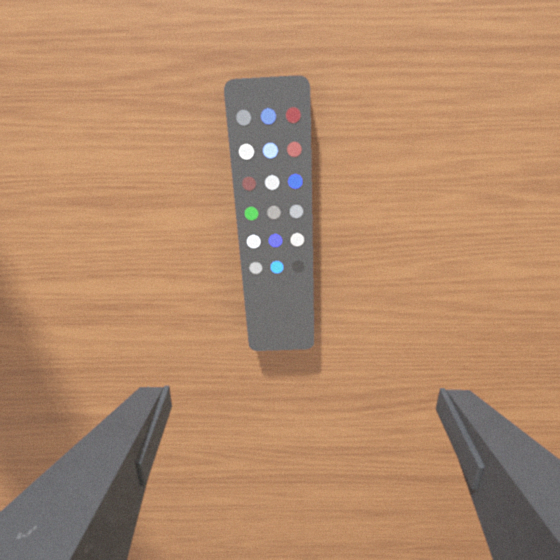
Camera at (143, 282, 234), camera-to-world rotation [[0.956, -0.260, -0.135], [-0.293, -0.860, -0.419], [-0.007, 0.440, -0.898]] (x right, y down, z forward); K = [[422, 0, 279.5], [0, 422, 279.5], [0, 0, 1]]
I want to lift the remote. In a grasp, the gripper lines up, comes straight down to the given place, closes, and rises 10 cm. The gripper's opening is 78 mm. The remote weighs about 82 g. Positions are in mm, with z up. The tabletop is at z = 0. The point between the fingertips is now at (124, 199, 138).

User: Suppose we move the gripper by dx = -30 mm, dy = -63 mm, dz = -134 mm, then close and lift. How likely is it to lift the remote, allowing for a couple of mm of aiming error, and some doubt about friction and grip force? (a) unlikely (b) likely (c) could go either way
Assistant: b

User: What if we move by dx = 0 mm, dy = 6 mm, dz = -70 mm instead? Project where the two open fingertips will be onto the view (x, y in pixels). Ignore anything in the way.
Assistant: (204, 276) and (382, 278)

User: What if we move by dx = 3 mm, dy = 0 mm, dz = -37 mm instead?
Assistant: (202, 325) and (411, 327)

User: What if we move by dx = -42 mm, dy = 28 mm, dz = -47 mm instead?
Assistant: (69, 280) and (274, 282)

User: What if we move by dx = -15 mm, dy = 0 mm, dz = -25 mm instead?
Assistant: (148, 356) and (369, 358)
